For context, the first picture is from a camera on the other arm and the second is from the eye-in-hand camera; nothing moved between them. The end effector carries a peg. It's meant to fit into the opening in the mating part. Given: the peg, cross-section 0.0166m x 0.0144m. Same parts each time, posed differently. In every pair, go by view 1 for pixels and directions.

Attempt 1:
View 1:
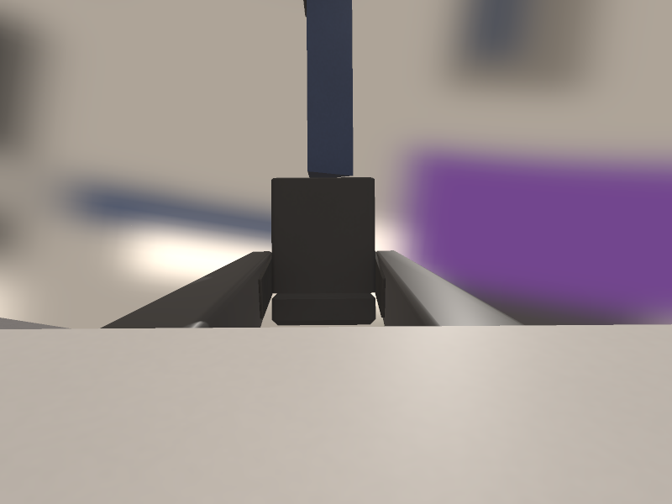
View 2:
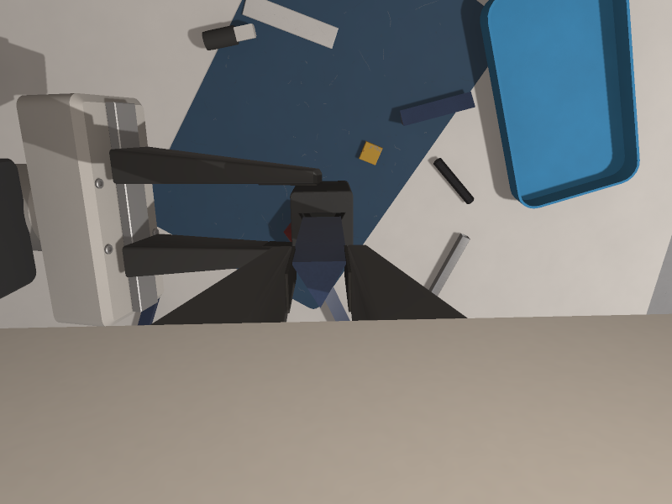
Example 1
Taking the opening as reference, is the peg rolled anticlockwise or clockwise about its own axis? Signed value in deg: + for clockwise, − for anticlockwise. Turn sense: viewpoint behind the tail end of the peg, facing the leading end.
0.0

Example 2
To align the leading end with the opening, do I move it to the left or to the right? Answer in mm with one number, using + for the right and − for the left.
0

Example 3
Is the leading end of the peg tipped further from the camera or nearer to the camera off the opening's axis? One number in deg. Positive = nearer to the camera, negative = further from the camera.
0.0
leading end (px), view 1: [323, 175]

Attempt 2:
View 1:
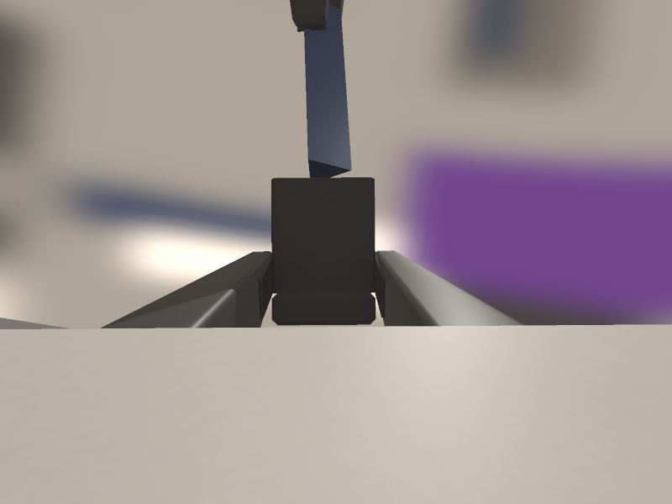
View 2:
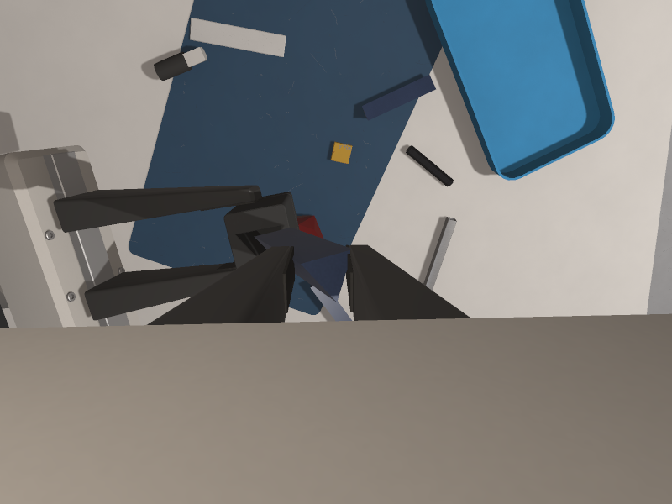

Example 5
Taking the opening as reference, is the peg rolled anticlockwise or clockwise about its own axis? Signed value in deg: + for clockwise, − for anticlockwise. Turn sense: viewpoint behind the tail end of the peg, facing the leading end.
-0.3

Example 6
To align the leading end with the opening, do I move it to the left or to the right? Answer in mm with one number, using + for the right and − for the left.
0

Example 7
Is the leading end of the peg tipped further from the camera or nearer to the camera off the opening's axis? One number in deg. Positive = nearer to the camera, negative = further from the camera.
19.9
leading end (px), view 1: [323, 171]

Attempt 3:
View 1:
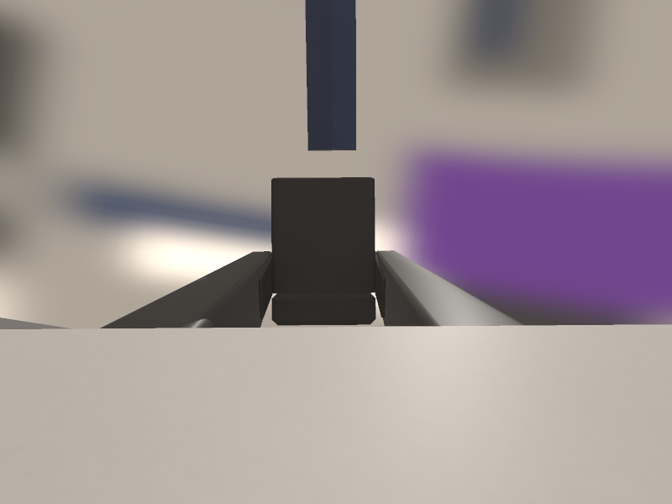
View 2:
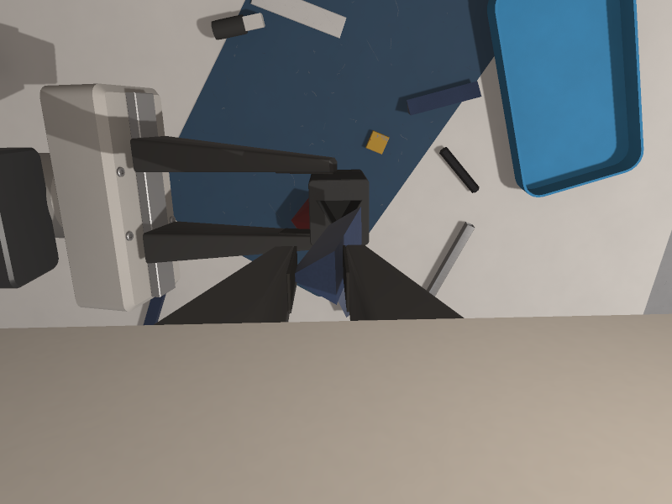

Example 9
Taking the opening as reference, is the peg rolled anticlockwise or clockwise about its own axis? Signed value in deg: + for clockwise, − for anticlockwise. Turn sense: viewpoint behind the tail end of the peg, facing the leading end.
-31.0

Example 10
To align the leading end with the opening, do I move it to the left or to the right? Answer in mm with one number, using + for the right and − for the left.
-3

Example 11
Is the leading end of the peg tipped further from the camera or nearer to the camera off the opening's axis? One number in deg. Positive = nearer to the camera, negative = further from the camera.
-10.0
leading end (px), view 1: [332, 149]

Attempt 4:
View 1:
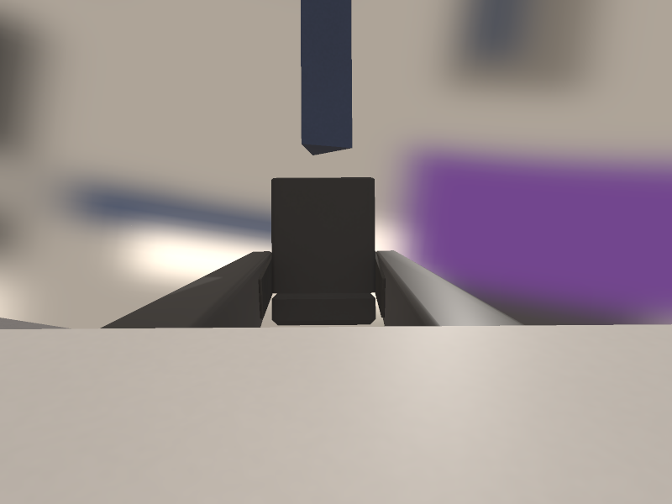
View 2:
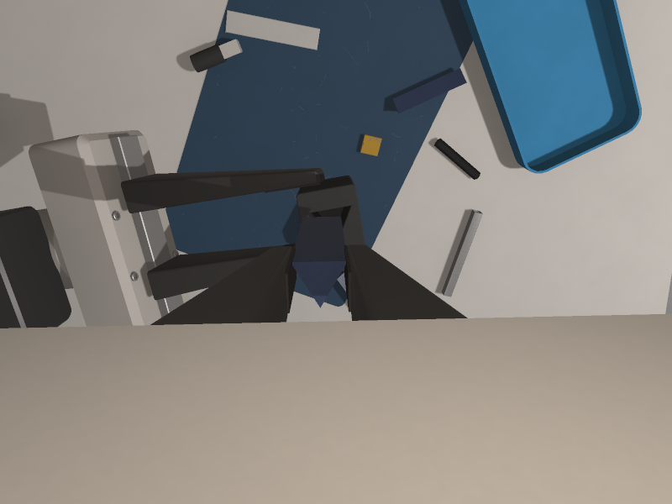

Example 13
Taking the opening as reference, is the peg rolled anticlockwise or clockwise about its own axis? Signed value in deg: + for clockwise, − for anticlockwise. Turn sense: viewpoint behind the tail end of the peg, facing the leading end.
9.2

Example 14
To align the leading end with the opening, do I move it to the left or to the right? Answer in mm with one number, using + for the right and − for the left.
0

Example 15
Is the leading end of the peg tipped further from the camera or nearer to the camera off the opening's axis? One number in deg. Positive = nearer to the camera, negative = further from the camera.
0.0
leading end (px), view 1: [322, 149]

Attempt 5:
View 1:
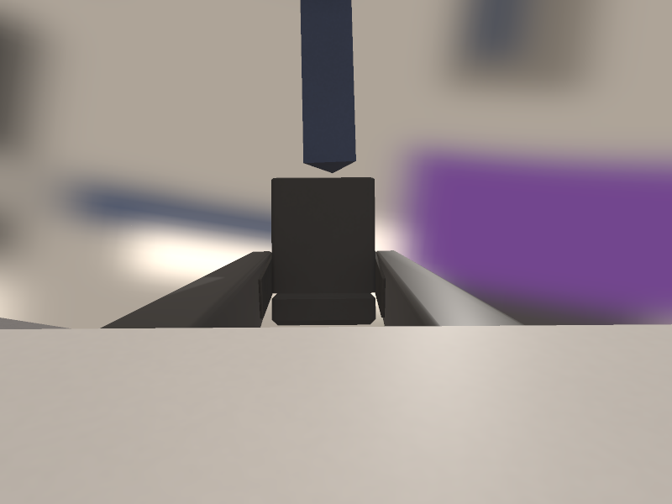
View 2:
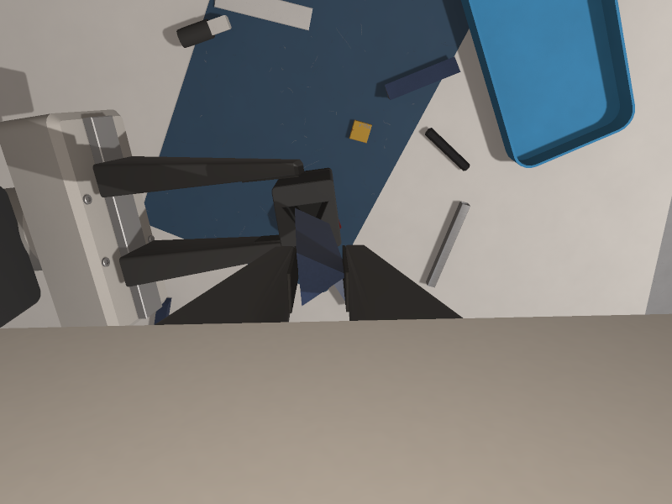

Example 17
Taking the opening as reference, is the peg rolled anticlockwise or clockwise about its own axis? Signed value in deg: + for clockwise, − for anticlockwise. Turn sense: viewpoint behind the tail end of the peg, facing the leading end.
33.4

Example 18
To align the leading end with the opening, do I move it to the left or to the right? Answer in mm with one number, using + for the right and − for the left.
-2

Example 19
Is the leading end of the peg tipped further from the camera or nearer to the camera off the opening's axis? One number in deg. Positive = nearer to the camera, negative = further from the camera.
4.0
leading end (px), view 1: [330, 166]
